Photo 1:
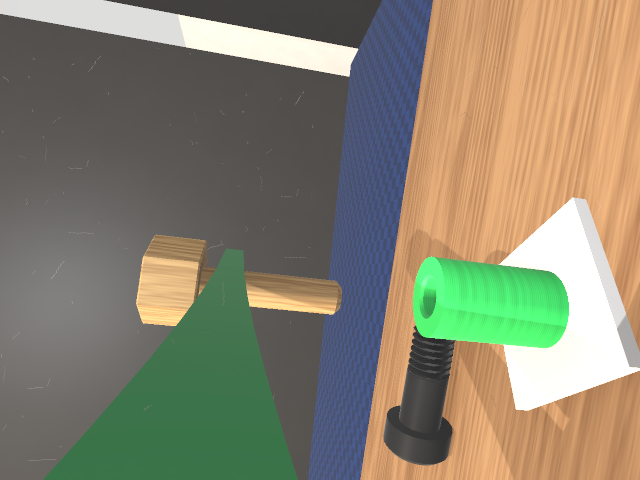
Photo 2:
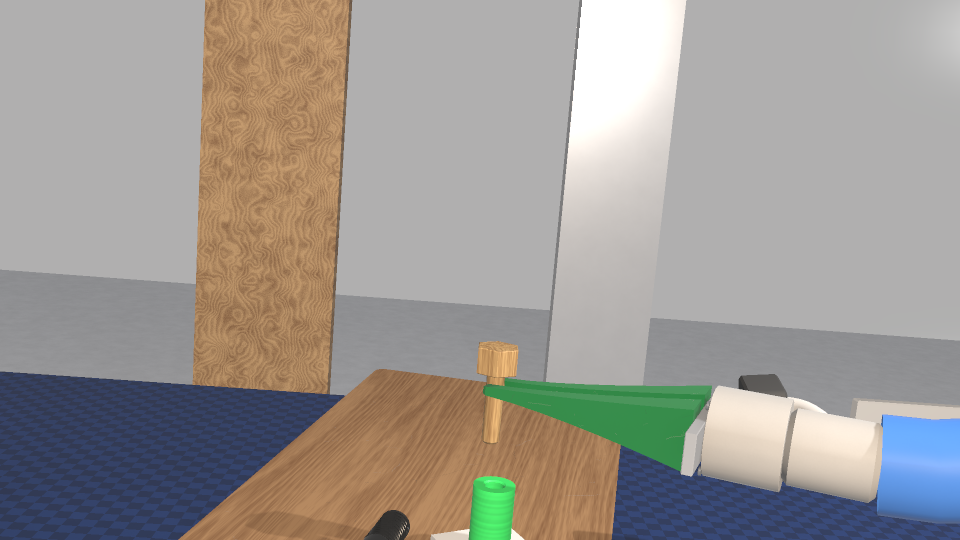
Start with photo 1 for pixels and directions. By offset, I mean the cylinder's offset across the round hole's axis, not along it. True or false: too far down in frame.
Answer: True
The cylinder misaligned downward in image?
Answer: Yes
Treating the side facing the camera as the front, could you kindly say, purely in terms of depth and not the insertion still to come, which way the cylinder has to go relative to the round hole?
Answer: Toward the front
